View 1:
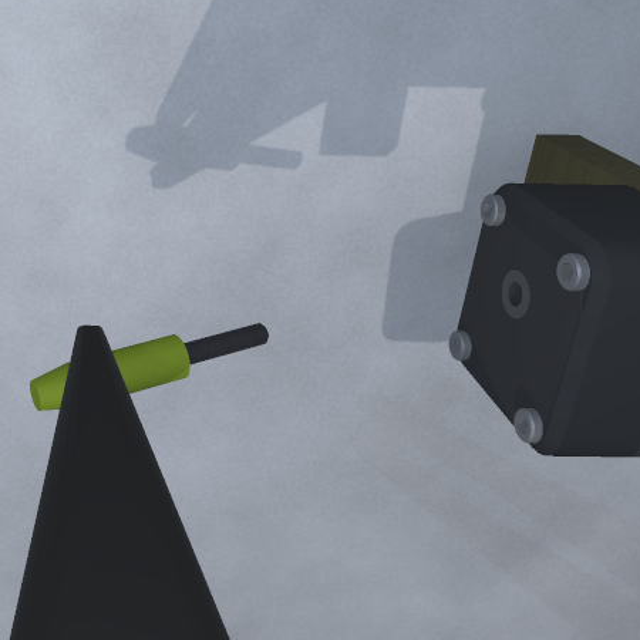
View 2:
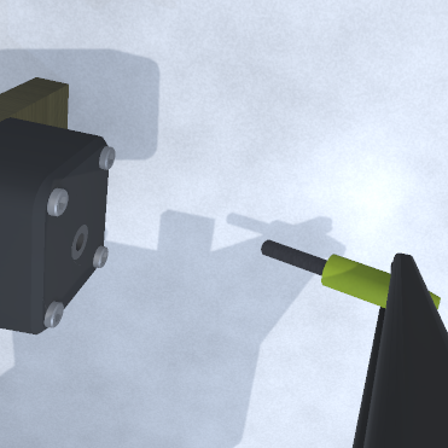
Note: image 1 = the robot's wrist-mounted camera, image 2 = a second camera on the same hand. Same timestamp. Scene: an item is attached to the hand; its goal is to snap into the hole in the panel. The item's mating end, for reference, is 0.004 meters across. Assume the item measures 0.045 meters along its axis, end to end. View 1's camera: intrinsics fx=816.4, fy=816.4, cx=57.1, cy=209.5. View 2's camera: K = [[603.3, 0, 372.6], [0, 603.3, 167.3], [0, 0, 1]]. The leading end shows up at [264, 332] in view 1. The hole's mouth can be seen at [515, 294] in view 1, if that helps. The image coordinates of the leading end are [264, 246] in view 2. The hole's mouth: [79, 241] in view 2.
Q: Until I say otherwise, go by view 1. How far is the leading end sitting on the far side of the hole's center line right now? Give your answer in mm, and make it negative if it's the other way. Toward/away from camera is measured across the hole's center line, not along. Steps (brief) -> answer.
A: View 1: leading end at [264, 332], hole at [515, 294]
View 2: leading end at [264, 246], hole at [79, 241]
Let g be the gap along the axis, d the offset away from view 1's camera, and s the offset downward in view 1
s ≈ 7.8 mm
In view 1 it looks 41.0 mm out along the axis: 0.87 g + 0.5 d - 0.01 s = 41.0
In view 2 it looks -7.5 mm across the axis (down is positive): -0.89 d - 0.45 s = -7.5
Solving: g = 44.6 mm, d = 4.5 mm
So: 4.5
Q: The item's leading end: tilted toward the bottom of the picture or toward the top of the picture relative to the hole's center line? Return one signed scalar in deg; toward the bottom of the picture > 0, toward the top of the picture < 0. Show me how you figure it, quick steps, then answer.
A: Leading end at [264, 332]
30 mm back along its center line: [118, 372]
If it were straight, that would be at [102, 330]
The difference has a component of 40.0 px toward the bottom of the picture
At about 5.64 px/mm, that's 40.0 / 5.64 = 7.1 mm
Its back end leans asin(7.1 / 30) = 14° that way, so its leading end points toward the top of the picture
So: -14
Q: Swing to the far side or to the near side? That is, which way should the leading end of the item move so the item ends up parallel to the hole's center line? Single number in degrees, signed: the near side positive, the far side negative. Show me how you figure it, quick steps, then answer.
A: If it were straight, the item would be seen about 75° from end-on
It's seen about 59° from end-on
Its back end leans 75 - 59 = 16° to the near side, so its leading end points to the far side
So: 16
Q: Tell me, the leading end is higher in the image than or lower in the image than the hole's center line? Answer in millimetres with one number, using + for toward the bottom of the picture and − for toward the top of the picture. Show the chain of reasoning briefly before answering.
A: Leading end at [264, 332], hole at [515, 294]
Gap along the axis ≈ 44.8 mm
Pushed straight in, it lands at [503, 336]
Its miss has a component of 42.9 px toward the bottom of the picture
Scale that way ≈ 5.48 px/mm
Offset = 42.9 / 5.48 = 7.8 mm
So: 7.8
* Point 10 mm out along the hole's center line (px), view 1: [460, 293]
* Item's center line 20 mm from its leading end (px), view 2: [336, 272]
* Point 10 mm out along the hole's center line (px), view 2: [120, 249]
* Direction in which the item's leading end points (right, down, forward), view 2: [-0.92, -0.27, 0.29]
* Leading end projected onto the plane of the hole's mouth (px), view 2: [81, 210]
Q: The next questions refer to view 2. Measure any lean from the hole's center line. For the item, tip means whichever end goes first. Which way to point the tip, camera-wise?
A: Toward the camera.
